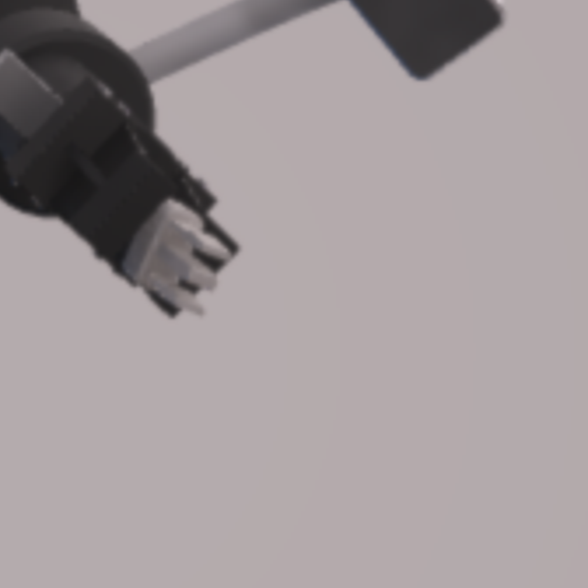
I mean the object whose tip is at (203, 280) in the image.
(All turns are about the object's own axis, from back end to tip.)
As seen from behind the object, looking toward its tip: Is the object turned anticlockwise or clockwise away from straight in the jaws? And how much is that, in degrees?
Clockwise, 19°
